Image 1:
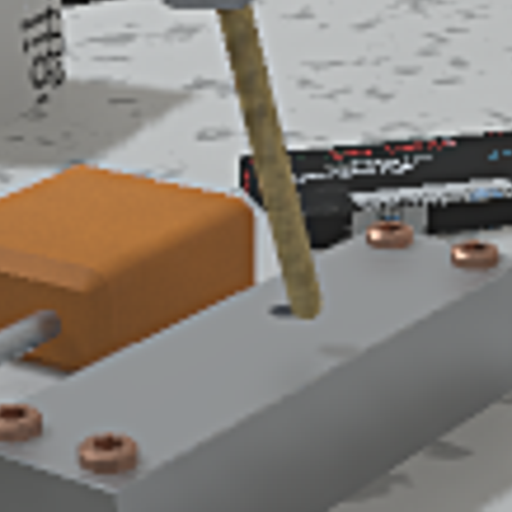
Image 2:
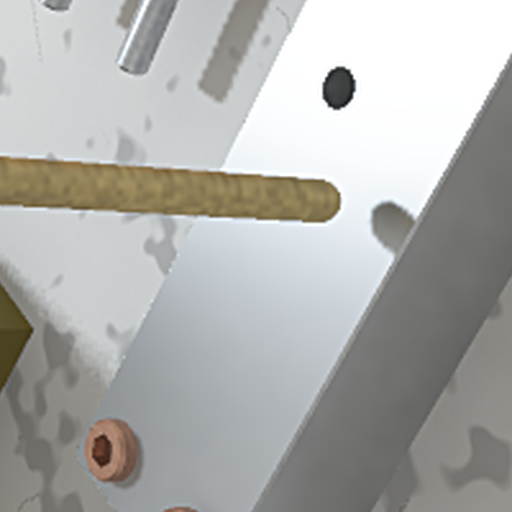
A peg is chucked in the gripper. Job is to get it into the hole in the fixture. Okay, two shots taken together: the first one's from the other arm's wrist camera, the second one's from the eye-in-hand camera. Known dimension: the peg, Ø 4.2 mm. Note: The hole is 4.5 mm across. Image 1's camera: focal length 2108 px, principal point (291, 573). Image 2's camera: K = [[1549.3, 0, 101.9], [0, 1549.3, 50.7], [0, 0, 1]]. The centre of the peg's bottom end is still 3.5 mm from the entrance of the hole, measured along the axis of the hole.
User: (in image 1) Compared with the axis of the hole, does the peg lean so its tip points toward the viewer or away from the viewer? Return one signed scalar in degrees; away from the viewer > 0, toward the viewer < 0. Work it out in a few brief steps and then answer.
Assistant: If it were straight, the peg would be seen about 69° from end-on
It's seen about 68° from end-on
Its rear end leans 69 - 68 = 1° toward the viewer, so its tip points away from the viewer
So: 1

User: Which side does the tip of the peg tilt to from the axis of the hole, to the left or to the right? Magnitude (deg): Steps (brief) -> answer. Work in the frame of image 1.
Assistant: Tip at (310, 318)
30 mm back along its center line: (254, 89)
If it were straight, that would be at (312, 82)
The difference has a component of 58.6 px to the left
At about 8.4 px/mm, that's 58.6 / 8.4 = 7.0 mm
Its rear end leans asin(7.0 / 30) = 13° that way, so its tip points to the right
So: Right, 13 degrees

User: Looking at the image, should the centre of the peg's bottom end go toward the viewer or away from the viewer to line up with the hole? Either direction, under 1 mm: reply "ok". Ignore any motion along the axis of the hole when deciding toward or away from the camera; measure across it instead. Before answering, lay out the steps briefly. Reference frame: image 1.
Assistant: Image 1: tip at (310, 318), hole at (286, 311)
Image 2: tip at (336, 202), hole at (338, 87)
Let g be the gap along the axis, d the offset away from image 1's camera, and s the offset to the right in image 1
s ≈ 3.1 mm
In image 1 it looks -0.9 mm out along the axis: 0.93 g + 0.36 d = -0.9
In image 2 it looks 10.8 mm across the axis (down is positive): -0.98 d - 0.2 s = 10.8
Solving: g = 3.5 mm, d = -11.7 mm
So: Away

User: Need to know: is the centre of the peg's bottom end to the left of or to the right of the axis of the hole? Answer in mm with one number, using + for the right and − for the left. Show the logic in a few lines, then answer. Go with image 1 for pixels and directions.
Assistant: Tip at (310, 318), hole at (286, 311)
Gap along the axis ≈ 3.5 mm
Pushed straight in, it lands at (309, 344)
Its miss has a component of 23.7 px to the right
Scale that way ≈ 7.75 px/mm
Offset = 23.7 / 7.75 = 3.1 mm
So: 3.1
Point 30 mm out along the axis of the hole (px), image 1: (287, 85)
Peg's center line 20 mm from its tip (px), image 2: (155, 190)
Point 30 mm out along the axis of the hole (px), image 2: (114, 47)
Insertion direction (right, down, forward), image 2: [0.75, 0.13, 0.64]
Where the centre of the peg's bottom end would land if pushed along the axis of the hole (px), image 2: (360, 204)

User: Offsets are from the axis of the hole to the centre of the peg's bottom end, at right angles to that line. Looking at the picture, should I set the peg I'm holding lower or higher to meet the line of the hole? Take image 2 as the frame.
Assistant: higher

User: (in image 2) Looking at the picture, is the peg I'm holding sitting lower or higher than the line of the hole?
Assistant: lower
